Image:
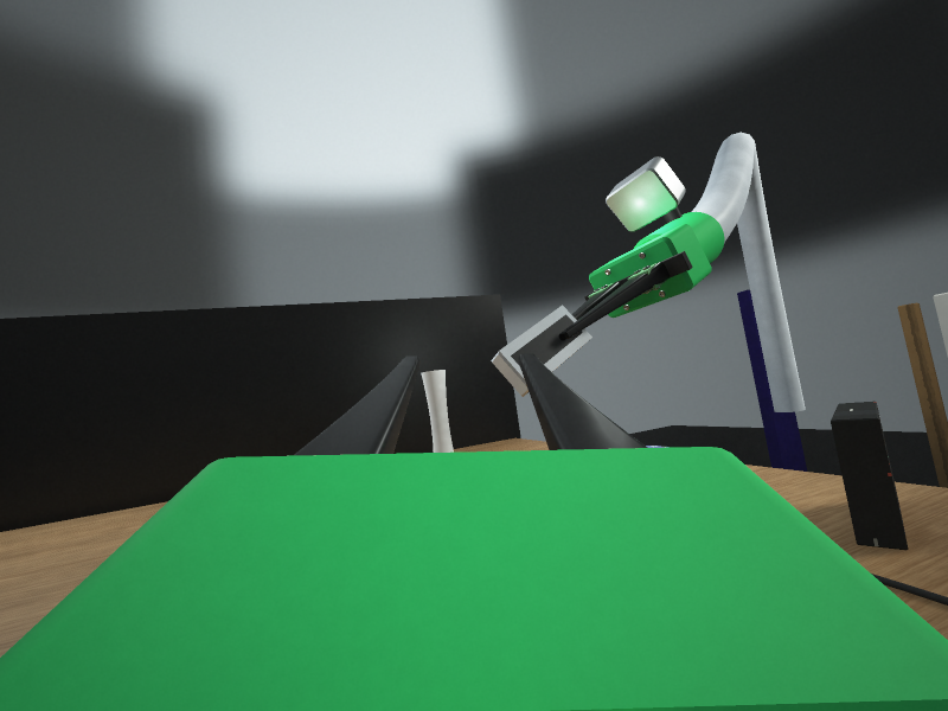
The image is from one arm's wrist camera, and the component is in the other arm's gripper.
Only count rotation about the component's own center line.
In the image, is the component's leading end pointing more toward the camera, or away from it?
Toward

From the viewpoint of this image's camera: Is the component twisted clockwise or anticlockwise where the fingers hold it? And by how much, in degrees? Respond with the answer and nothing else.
18° anticlockwise
